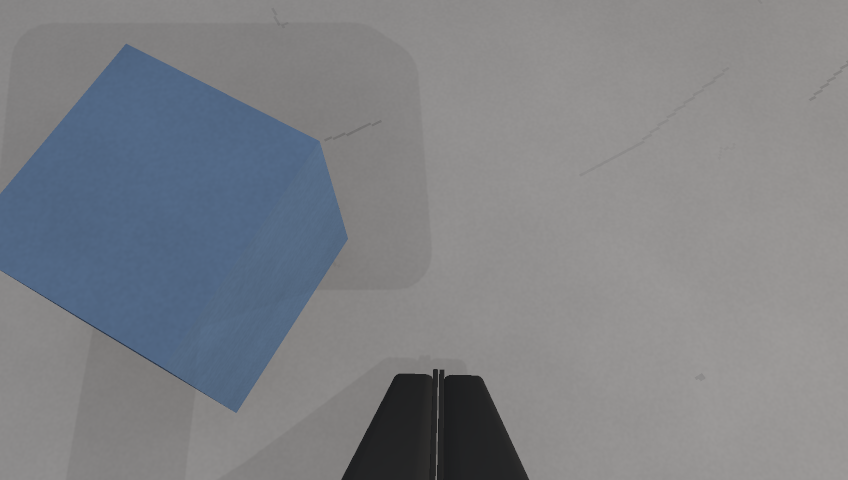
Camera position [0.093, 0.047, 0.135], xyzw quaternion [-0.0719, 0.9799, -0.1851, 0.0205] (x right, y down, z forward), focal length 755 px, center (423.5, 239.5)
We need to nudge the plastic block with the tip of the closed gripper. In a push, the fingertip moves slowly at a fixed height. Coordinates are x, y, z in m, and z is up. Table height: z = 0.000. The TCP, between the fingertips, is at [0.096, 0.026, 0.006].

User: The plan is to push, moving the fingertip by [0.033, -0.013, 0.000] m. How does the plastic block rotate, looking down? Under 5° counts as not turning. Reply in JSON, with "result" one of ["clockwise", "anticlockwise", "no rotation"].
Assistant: {"result": "no rotation"}
